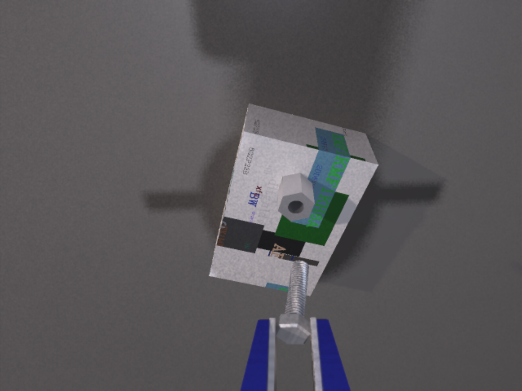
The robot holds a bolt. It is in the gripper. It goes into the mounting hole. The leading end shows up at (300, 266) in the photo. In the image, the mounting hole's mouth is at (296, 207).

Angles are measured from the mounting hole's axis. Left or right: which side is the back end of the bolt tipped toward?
Left
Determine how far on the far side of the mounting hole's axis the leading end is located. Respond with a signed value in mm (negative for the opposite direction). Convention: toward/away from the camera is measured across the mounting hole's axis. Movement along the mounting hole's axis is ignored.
-5.5
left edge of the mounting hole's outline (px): (287, 207)
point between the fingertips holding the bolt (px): (293, 327)
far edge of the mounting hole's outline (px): (296, 213)
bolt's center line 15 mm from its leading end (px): (293, 321)
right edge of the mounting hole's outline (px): (304, 206)
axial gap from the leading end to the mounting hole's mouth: 29.6 mm
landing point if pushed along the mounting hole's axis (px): (296, 192)
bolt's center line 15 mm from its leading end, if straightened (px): (303, 322)
